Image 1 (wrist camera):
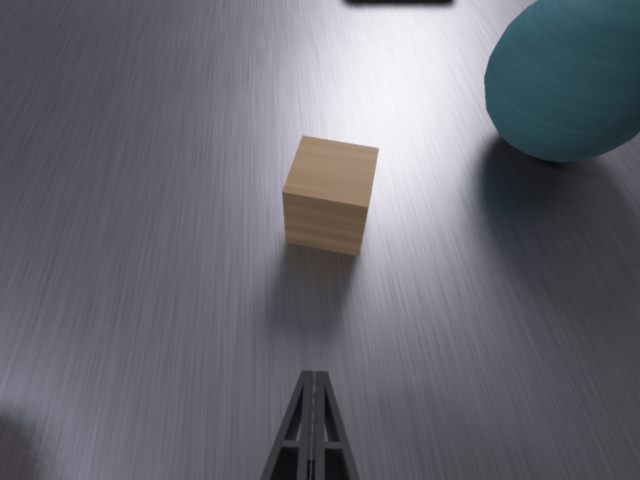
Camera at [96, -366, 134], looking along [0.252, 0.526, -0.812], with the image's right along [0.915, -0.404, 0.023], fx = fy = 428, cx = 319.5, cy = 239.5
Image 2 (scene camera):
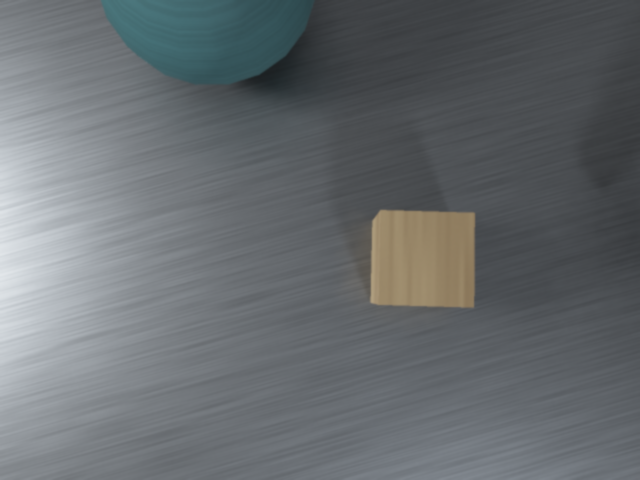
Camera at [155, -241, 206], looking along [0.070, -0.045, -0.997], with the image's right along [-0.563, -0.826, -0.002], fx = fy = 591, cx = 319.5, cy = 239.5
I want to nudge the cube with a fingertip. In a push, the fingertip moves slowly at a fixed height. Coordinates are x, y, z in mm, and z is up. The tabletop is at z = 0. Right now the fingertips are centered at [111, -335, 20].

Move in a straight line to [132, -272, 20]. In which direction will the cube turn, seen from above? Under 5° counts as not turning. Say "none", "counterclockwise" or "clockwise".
clockwise

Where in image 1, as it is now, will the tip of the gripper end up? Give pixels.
[300, 195]

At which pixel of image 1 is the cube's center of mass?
[331, 196]
